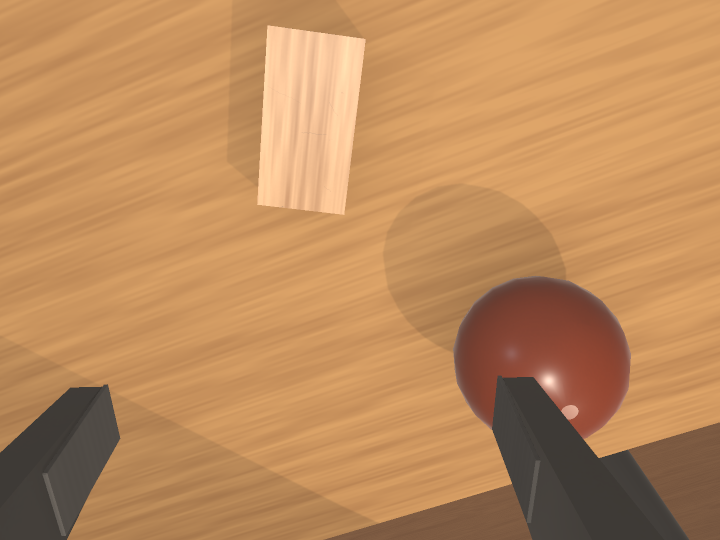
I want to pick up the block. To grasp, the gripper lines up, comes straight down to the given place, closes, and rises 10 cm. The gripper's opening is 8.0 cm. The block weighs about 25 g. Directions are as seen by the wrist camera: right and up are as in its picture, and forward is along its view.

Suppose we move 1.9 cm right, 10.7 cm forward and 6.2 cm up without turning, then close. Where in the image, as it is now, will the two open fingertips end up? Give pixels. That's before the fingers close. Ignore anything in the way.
(279, 190) and (475, 186)

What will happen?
A finger hits the block on the way in.
